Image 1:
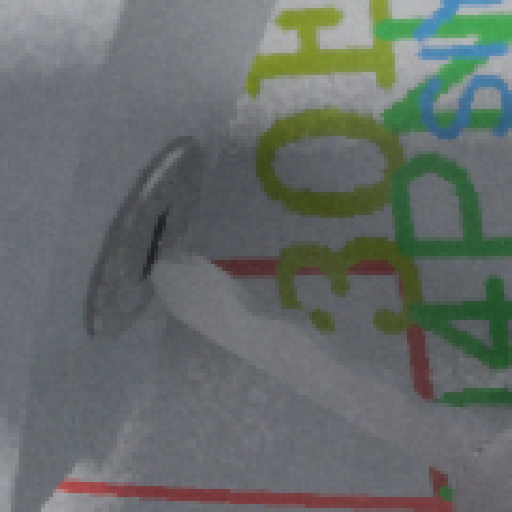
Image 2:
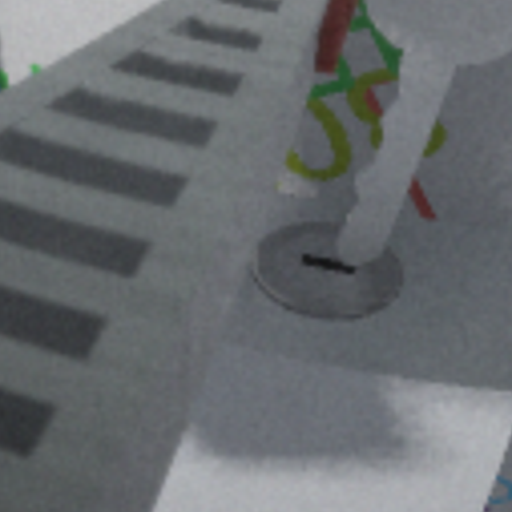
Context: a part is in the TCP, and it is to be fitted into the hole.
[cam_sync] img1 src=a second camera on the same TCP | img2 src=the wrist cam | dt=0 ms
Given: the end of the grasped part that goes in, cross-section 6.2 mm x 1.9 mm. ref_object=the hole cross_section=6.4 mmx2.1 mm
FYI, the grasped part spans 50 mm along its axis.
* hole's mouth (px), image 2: (328,264)
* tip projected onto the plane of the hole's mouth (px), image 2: (349,262)
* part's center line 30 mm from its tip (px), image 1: (461,443)

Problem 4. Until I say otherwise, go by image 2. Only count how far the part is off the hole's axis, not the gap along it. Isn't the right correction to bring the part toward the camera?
Yes

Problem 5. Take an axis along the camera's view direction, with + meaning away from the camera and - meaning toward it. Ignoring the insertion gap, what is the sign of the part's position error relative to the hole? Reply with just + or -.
+
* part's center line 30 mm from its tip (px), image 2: (426,62)
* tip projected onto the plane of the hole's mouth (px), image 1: (154,260)
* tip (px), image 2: (349,260)
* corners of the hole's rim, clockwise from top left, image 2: (303,253), (356,264), (354,275), (299,264)

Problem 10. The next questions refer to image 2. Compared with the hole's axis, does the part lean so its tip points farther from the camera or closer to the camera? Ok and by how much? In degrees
closer, 4°

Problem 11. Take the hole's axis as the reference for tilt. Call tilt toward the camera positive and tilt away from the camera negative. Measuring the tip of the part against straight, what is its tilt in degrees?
+4°
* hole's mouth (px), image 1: (154,243)

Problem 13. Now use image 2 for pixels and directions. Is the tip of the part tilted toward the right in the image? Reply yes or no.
no

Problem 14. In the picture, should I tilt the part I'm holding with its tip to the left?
No
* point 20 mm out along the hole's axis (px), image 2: (350,138)
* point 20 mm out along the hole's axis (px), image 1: (372,355)
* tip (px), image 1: (157,262)

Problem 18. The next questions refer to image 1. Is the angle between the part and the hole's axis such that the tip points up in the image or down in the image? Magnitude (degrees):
up, 4°

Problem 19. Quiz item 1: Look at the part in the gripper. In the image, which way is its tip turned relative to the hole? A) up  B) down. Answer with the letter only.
A
